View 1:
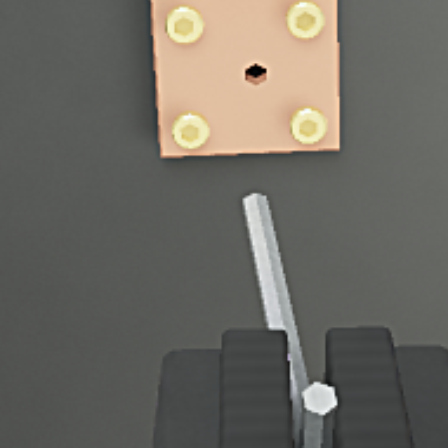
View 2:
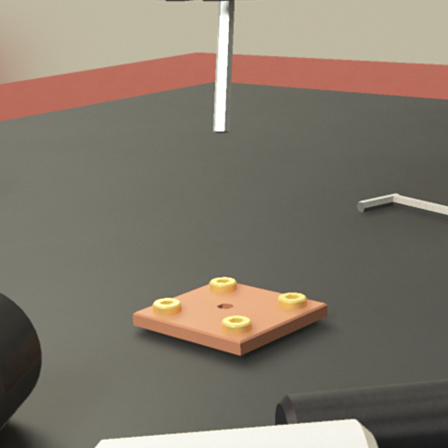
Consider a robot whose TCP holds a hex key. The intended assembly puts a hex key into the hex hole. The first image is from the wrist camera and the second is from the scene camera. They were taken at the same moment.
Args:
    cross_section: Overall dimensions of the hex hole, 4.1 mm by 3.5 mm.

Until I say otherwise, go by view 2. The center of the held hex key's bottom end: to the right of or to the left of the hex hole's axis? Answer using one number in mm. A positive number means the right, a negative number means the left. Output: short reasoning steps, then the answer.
Leading end at (221, 132), hex hole at (225, 306)
Gap along the axis ≈ 39.7 mm
Pushed straight in, it lands at (228, 306)
Its miss has a component of 2.8 px to the right
Scale that way ≈ 4.47 px/mm
Offset = 2.8 / 4.47 = 0.6 mm
So: 0.6
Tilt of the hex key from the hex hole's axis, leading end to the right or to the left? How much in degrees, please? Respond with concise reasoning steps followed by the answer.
Leading end at (221, 132)
20 mm back along its center line: (225, 41)
If it were straight, that would be at (217, 39)
The difference has a component of 7.4 px to the right
At about 4.68 px/mm, that's 7.4 / 4.68 = 1.6 mm
Its tail end leans asin(1.6 / 20) = 5° that way, so its leading end points to the left
So: Left, 5°
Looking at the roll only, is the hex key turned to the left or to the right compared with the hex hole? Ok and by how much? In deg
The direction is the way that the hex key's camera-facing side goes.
Unclear from this view: probably between 24° left and 4° right. I'd look again from closer, or from another side.
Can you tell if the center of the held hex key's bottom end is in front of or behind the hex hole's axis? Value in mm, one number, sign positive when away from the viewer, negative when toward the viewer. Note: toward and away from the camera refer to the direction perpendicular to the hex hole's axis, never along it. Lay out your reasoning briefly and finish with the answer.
View 2: leading end at (221, 132), hex hole at (225, 306)
View 1: leading end at (254, 201), hex hole at (255, 74)
Let g be the gap along the axis, d the offset away from view 2's camera, and s the offset to the right in view 2
s ≈ 0.6 mm
In view 2 it looks 37.5 mm out along the axis: 0.95 g + 0.32 d = 37.5
In view 1 it looks -0.6 mm across the axis (right is positive): 0.67 d - 0.74 s = -0.6
Solving: g = 39.6 mm, d = -0.2 mm
So: -0.2
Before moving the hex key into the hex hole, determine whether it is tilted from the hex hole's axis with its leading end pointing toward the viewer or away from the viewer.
Toward
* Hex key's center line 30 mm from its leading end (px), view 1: (298, 406)
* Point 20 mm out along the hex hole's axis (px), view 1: (257, 130)
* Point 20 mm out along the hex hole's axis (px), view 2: (221, 220)
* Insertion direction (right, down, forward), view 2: [0.06, 0.97, 0.23]
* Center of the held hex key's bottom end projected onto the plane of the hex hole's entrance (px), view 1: (252, 76)
